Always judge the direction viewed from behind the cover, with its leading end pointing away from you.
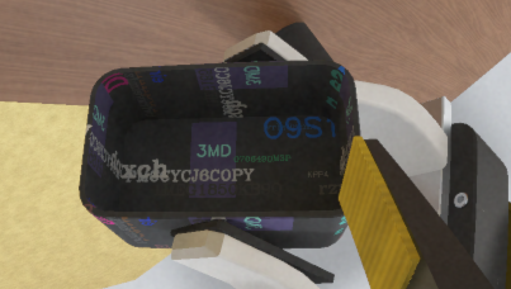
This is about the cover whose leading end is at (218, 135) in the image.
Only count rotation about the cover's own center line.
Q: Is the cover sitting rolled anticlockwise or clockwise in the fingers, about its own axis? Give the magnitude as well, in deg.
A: 11° clockwise
